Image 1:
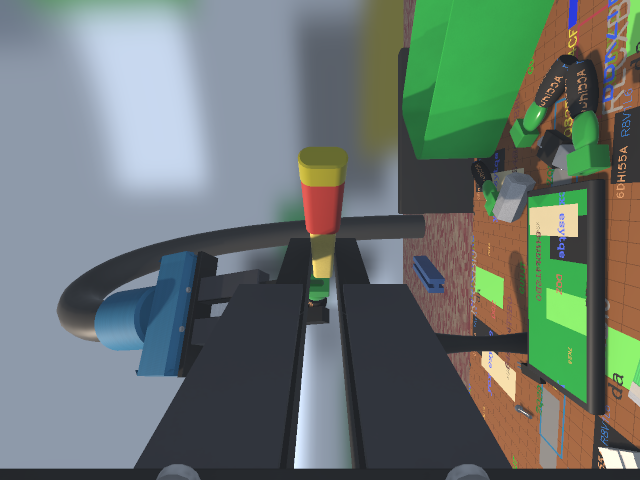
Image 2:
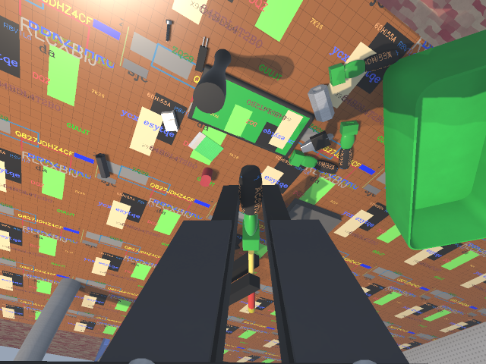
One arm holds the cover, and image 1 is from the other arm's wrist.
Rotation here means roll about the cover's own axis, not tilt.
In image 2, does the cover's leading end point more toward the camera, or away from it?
Away
